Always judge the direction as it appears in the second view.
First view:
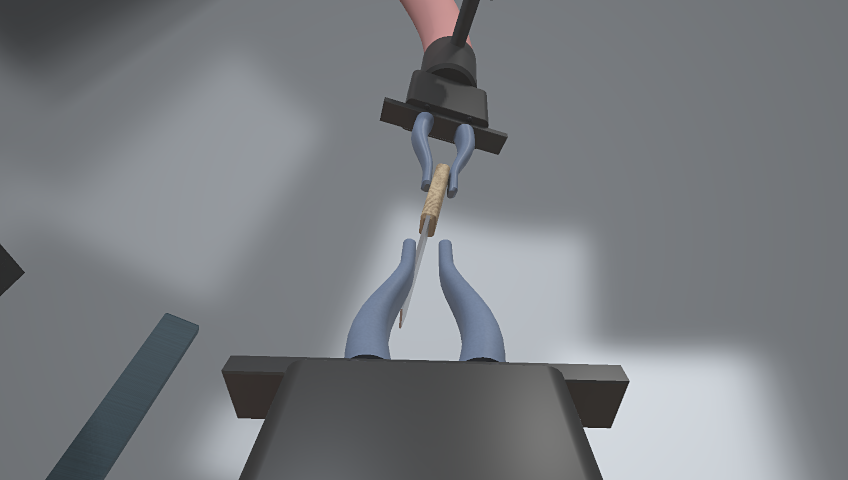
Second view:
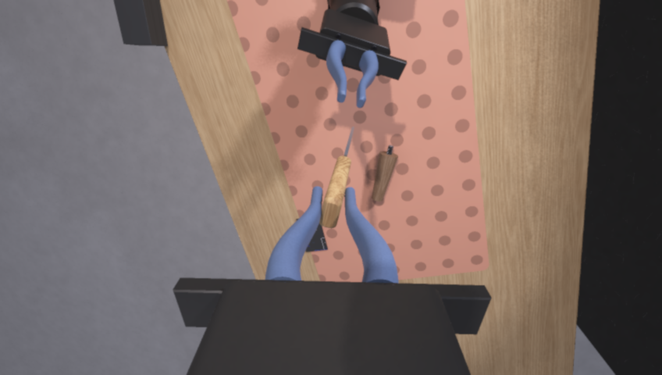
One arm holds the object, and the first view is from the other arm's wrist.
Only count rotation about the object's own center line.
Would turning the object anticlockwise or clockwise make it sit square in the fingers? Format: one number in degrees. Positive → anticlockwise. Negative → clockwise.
11
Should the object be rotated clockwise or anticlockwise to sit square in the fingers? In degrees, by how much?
11 deg anticlockwise
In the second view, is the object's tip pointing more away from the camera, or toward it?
Away
